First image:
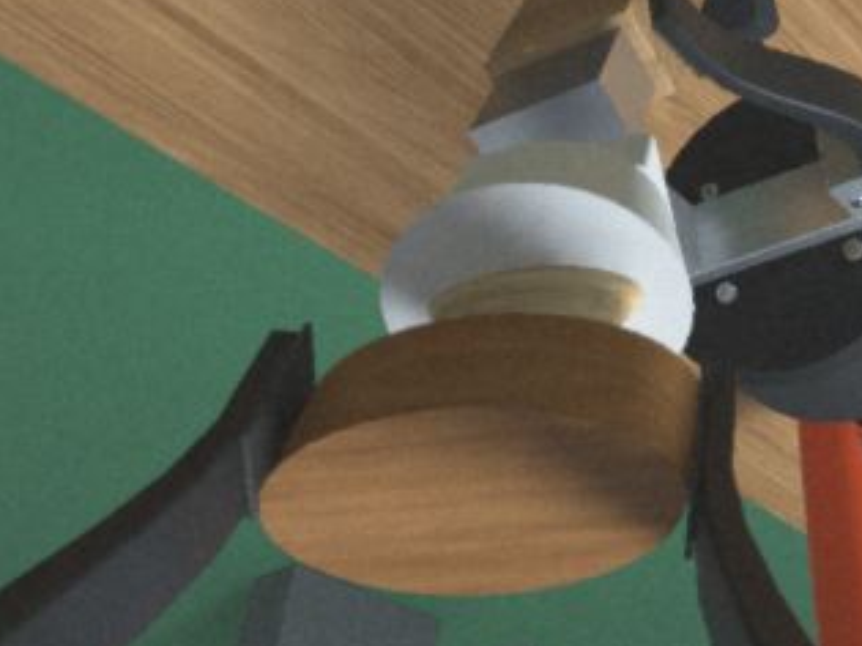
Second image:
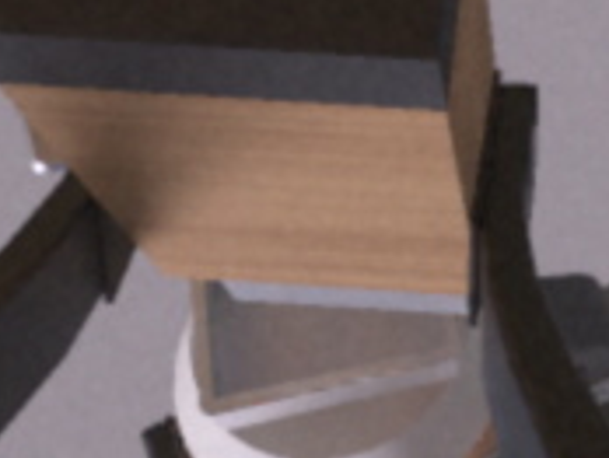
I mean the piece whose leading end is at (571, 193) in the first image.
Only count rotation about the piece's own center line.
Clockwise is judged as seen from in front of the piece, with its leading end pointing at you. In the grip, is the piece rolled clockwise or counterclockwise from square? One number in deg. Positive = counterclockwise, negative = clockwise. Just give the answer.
-14
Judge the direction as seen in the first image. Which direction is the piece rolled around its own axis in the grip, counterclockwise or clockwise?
counterclockwise
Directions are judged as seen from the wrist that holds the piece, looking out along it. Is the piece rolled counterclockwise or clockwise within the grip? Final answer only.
counterclockwise
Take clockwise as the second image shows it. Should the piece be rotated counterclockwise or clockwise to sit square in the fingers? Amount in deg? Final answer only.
counterclockwise, 14°
